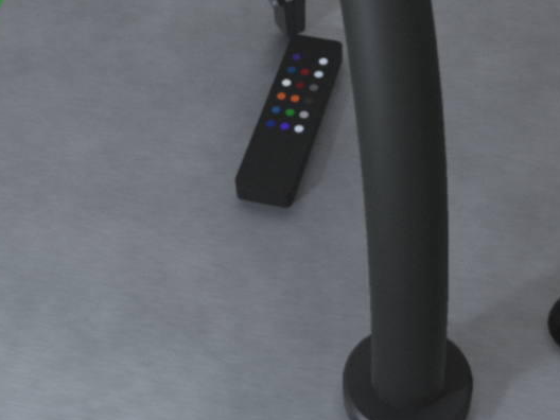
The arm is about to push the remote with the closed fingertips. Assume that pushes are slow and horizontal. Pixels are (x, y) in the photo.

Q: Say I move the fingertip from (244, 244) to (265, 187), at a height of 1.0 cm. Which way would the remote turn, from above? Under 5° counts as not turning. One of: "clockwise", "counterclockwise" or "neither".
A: neither
